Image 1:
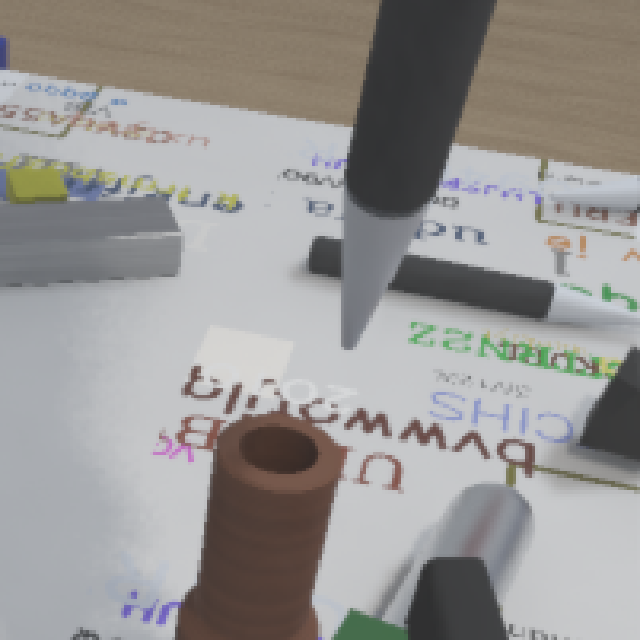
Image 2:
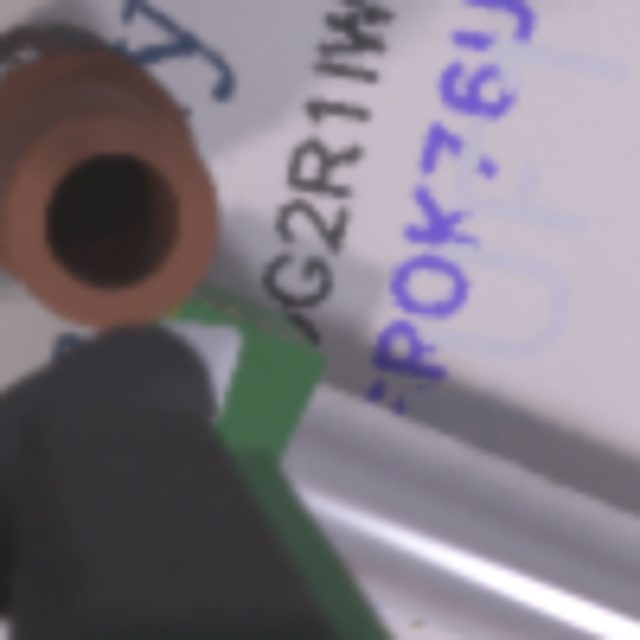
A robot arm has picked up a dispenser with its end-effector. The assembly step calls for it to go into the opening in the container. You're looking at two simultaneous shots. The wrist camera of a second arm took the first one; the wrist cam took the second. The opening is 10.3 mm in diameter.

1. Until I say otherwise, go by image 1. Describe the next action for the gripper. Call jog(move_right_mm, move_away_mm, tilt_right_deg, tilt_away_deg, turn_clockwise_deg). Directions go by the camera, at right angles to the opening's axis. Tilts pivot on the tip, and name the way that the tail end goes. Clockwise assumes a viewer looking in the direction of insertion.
jog(-6.0, -8.2, -1, 19, 0)
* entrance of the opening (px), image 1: [279, 449]
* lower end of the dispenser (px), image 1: [348, 344]
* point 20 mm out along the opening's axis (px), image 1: [303, 310]
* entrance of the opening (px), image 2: [111, 221]
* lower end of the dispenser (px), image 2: [227, 339]
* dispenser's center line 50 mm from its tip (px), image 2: [41, 470]
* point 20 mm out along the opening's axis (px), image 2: [138, 259]
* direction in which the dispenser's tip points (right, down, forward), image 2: [0.32, -0.26, 0.91]
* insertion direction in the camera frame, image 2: [-0.01, -0.29, 0.96]
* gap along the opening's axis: 11.7 mm
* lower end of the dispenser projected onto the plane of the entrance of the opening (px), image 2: [207, 313]
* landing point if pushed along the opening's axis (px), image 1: [332, 421]
